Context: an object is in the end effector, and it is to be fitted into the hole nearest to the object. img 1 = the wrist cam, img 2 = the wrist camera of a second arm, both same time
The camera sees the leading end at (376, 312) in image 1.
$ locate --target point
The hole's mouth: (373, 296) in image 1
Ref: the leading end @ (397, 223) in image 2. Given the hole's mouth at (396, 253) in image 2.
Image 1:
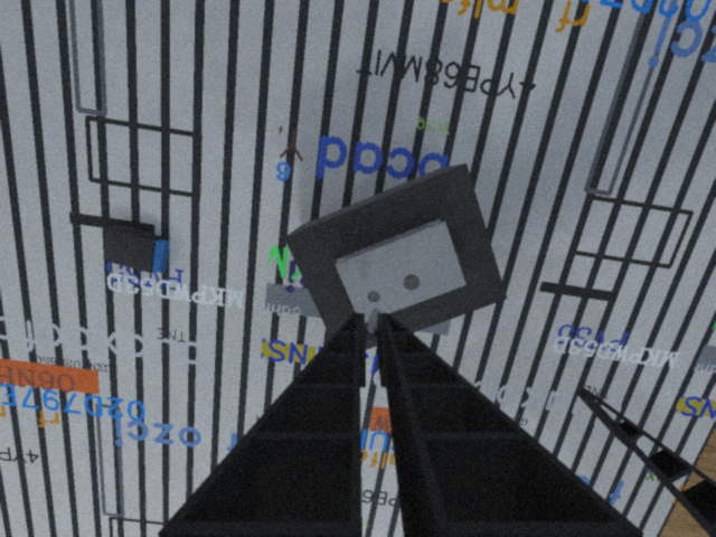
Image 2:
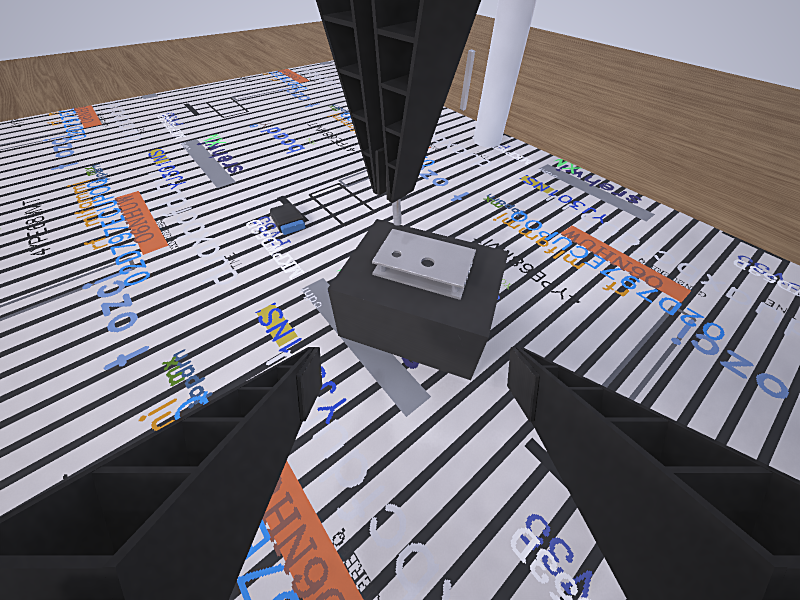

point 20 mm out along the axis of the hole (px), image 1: (375, 310)
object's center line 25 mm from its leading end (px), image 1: (370, 333)
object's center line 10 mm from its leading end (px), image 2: (396, 209)
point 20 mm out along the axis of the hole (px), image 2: (397, 229)
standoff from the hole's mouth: 24.2 mm
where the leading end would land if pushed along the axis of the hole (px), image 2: (397, 253)
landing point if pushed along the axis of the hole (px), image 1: (373, 295)

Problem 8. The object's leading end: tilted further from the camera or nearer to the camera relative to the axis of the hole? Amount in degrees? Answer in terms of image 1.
further, 3 deg

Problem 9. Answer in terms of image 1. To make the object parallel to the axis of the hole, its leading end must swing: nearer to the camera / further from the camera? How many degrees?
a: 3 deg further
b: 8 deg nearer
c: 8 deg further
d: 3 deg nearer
d

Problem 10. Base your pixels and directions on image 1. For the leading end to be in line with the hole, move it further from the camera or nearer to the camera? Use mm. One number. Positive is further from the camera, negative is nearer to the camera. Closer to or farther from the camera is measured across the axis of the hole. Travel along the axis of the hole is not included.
0.6

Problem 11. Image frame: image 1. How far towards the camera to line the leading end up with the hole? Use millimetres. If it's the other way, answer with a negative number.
-0.6

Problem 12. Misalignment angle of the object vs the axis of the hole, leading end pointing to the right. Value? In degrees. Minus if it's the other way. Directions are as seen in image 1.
8

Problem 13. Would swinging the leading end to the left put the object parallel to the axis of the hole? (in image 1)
yes
